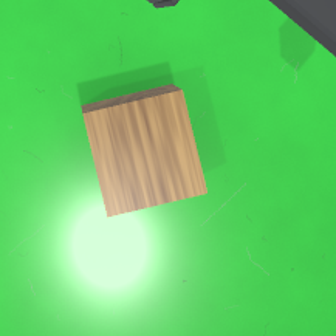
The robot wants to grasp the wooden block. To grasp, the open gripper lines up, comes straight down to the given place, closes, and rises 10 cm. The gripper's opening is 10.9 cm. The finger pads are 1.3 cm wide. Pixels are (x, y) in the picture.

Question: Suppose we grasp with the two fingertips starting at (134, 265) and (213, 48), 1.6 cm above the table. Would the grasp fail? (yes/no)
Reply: yes
